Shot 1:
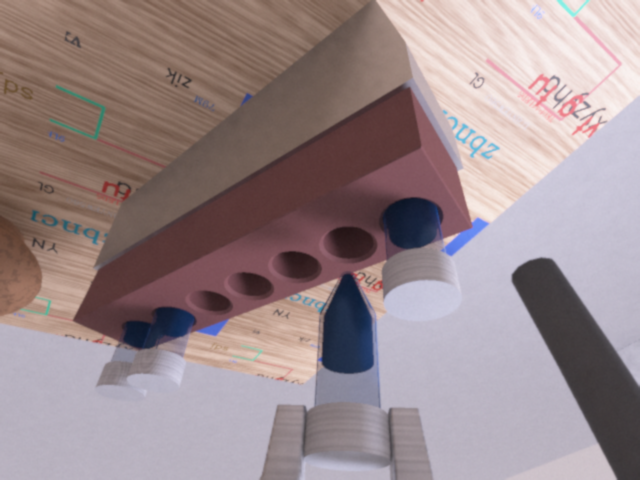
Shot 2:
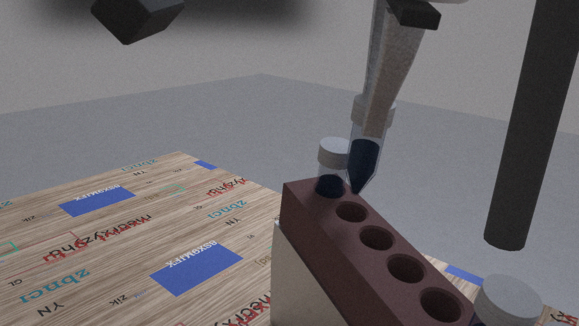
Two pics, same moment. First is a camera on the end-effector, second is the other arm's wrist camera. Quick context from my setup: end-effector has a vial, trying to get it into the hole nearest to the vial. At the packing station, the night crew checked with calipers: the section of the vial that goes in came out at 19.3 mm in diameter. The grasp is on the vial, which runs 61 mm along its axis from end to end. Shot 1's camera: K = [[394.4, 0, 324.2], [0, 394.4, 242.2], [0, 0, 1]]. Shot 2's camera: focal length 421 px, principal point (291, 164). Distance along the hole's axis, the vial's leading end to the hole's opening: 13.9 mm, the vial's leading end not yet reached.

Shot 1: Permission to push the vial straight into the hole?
Yes. It's lined up and straight, so guide it straight in.
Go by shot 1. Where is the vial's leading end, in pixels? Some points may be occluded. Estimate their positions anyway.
(347, 274)
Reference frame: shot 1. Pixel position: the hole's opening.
(348, 246)
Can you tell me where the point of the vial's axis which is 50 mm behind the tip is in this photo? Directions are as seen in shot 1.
(347, 417)
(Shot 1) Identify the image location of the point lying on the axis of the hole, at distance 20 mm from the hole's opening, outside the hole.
(348, 288)
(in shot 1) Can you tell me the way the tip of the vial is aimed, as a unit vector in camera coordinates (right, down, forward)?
[0.04, -0.76, 0.65]
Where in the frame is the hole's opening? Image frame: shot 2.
(351, 211)
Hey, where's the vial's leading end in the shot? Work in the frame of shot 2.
(355, 193)
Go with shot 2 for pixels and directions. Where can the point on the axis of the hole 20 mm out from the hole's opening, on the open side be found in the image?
(357, 185)
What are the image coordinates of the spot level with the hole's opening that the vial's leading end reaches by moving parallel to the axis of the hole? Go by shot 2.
(351, 211)
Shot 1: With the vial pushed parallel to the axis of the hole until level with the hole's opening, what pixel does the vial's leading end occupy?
(347, 245)
